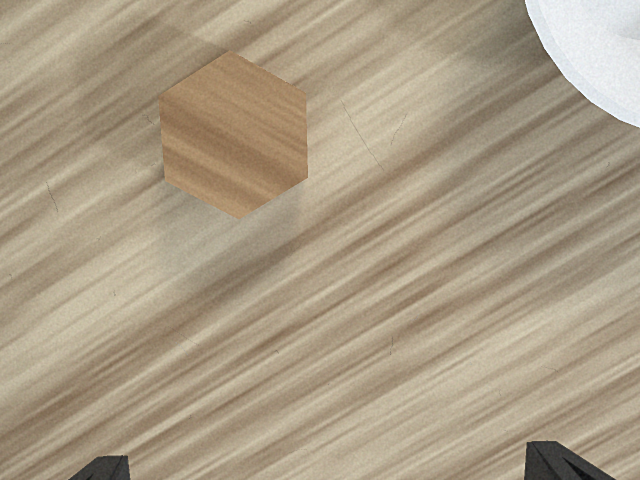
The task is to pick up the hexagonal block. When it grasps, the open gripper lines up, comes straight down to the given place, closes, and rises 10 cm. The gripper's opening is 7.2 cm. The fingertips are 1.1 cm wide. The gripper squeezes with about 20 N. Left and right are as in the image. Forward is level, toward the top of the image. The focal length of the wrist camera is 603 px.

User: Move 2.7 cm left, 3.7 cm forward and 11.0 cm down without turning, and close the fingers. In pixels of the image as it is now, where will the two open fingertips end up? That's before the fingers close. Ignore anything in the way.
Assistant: [131, 187] and [340, 181]

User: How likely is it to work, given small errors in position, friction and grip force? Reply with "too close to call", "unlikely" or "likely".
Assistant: too close to call

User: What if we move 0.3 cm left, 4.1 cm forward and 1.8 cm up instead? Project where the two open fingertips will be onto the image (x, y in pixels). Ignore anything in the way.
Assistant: [50, 303] and [576, 288]
